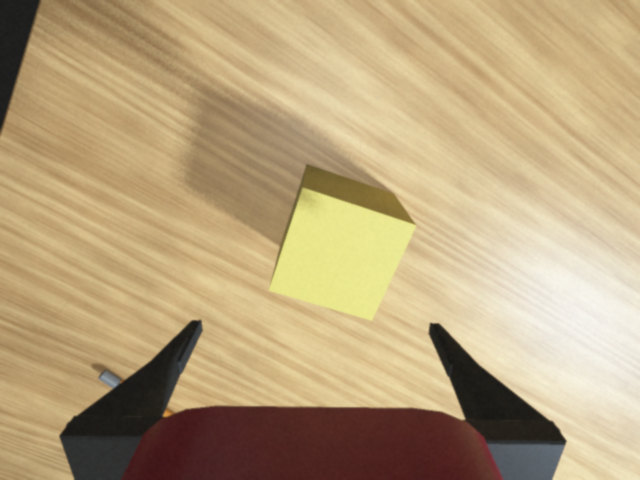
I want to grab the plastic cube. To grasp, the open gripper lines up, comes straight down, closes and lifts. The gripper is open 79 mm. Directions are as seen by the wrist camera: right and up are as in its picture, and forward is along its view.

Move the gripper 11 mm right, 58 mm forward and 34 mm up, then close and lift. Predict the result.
It's held firmly, and lifts cleanly.

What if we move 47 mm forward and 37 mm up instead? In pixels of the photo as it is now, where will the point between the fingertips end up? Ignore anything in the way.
[316, 226]

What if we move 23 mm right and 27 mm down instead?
[380, 402]
